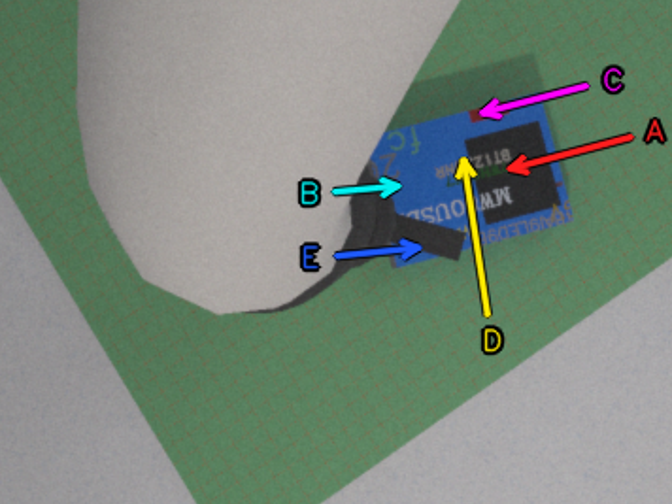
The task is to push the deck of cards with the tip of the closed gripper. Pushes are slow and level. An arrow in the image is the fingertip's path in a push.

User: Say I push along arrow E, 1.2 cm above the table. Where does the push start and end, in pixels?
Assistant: From [336, 255] to [418, 247]

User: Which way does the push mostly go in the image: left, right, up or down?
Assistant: right

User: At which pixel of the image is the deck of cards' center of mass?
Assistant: [466, 179]

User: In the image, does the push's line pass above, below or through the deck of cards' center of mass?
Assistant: Below it

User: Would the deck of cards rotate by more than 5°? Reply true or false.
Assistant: true
